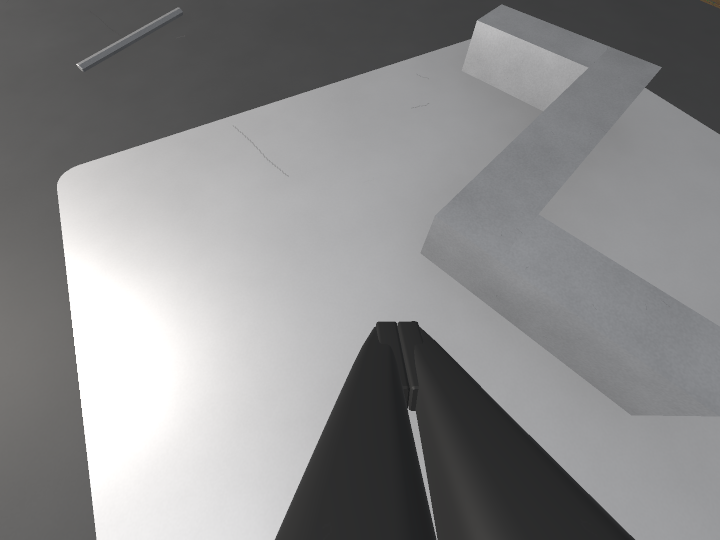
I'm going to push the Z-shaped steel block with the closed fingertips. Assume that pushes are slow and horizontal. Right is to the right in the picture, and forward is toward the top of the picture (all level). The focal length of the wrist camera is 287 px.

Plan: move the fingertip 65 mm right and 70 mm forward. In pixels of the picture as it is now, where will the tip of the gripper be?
[529, 179]

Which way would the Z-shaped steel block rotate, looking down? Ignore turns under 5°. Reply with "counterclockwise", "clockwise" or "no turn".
no turn

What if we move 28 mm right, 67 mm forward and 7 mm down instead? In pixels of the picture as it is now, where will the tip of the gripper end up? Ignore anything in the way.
[446, 194]
